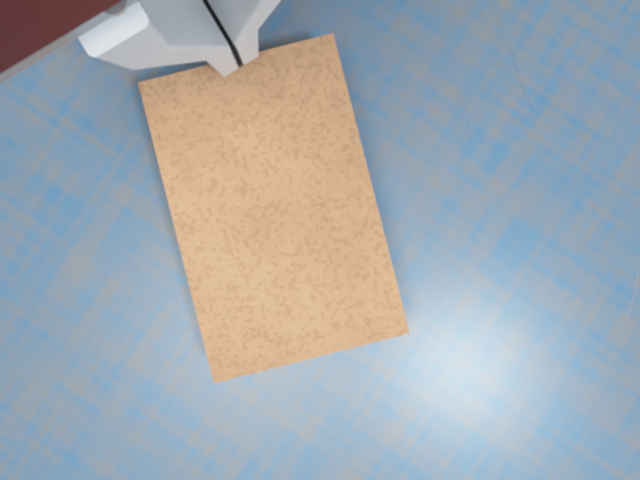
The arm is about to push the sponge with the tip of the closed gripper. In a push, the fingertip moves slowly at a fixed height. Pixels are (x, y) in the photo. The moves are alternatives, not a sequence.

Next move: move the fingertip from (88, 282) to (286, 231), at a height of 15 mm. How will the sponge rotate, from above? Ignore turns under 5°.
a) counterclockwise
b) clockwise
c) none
a

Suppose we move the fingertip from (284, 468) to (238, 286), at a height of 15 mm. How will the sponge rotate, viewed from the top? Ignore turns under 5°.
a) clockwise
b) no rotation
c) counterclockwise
a

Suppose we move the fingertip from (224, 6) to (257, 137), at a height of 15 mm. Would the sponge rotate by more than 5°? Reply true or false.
false

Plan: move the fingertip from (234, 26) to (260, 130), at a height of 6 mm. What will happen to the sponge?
It slides along with almost no turn.

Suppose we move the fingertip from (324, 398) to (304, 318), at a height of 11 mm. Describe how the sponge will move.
It slides along with almost no turn.
